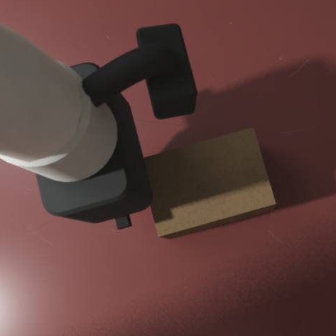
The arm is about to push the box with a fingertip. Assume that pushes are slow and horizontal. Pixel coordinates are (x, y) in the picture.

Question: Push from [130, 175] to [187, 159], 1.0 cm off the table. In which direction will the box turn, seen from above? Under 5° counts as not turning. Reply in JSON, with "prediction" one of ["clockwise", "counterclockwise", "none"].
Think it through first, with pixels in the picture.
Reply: In the picture, it goes mostly right.
The center of mass is at [209, 186].
The push's line passes above the center of mass.
Pushing right, above the center of mass, turns it clockwise.
Answer: {"prediction": "clockwise"}
